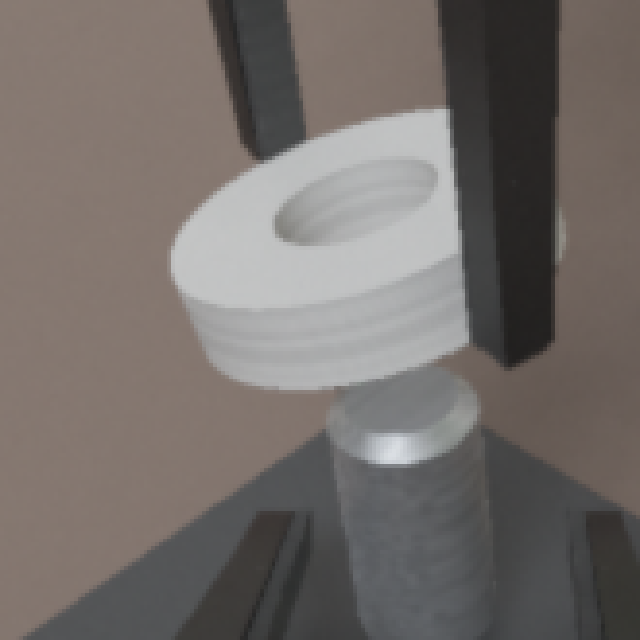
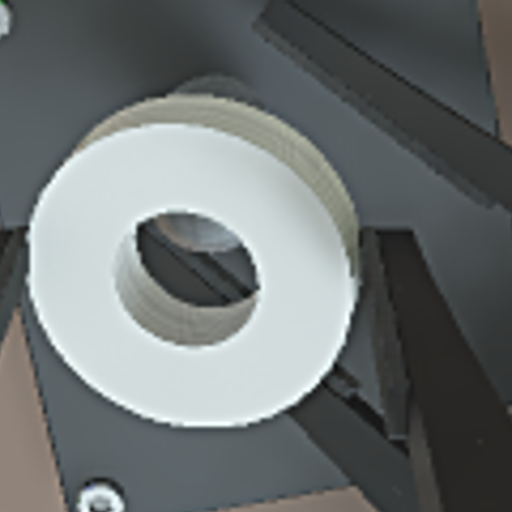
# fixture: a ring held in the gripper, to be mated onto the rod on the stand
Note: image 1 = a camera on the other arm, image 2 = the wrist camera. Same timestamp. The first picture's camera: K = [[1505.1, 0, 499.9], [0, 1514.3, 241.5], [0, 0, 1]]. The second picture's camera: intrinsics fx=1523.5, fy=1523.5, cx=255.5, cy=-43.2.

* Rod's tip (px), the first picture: (400, 396)
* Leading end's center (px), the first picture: (383, 278)
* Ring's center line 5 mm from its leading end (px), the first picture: (366, 232)
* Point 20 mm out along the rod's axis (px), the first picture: (378, 225)
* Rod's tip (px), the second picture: (208, 198)
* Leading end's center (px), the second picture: (204, 243)
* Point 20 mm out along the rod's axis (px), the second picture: (202, 261)
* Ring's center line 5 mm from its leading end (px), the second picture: (193, 265)
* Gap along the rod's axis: 14.2 mm
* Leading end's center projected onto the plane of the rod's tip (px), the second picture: (208, 200)
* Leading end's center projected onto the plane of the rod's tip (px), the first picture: (398, 397)
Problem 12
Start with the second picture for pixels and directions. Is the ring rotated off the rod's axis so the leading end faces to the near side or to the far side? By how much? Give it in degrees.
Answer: 7° to the near side
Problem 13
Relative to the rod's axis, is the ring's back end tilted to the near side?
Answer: No
